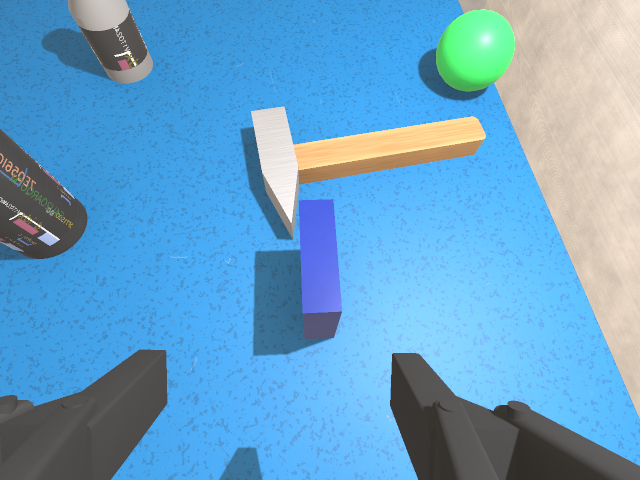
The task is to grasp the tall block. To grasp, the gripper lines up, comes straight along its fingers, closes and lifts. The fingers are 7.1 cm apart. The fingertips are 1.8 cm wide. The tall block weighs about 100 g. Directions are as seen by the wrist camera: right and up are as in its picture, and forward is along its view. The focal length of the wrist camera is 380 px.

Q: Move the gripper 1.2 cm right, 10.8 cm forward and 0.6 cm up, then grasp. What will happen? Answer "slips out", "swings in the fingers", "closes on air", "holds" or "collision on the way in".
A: holds

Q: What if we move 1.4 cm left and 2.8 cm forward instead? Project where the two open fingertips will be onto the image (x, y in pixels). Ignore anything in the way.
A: [161, 351] and [343, 353]

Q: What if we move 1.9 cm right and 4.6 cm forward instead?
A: [253, 339] and [415, 341]
